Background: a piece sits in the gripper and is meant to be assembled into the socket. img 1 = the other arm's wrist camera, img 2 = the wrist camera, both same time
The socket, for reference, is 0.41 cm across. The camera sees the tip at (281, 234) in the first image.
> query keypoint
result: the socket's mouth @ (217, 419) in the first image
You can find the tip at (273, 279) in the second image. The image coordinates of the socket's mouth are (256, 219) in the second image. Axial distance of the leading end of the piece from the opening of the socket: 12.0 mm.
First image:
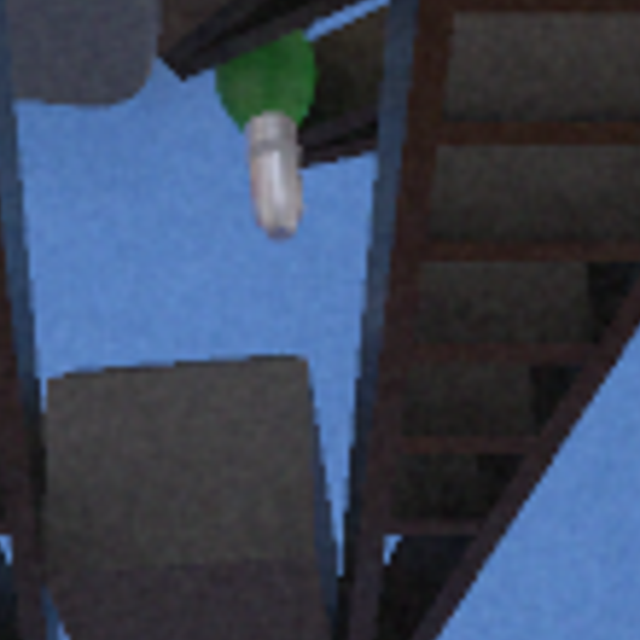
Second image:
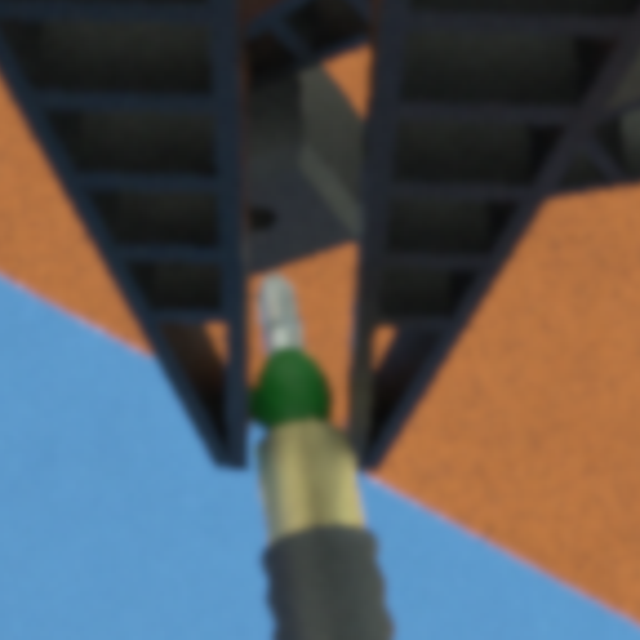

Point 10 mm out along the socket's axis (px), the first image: (214, 298)
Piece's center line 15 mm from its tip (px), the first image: (263, 54)
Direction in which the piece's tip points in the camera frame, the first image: [0.07, 0.93, -0.37]
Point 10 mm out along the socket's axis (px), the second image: (259, 301)
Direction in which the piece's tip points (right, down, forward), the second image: [-0.15, -0.85, 0.50]
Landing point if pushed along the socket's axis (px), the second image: (268, 179)
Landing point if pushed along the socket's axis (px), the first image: (286, 381)

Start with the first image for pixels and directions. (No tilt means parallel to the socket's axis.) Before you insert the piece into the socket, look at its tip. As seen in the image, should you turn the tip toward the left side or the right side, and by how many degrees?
The left side, 3 degrees

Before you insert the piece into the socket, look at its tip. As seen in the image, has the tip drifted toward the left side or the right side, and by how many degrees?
The right side, 3 degrees

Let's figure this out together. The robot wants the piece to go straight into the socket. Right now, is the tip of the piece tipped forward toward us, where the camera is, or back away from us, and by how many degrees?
Back away from us, 5 degrees.

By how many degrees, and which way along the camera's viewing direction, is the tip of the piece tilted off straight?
5° away from the camera

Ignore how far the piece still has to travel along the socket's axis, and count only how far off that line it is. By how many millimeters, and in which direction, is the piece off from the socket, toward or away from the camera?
4.5 mm toward the camera

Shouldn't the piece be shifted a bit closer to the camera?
No
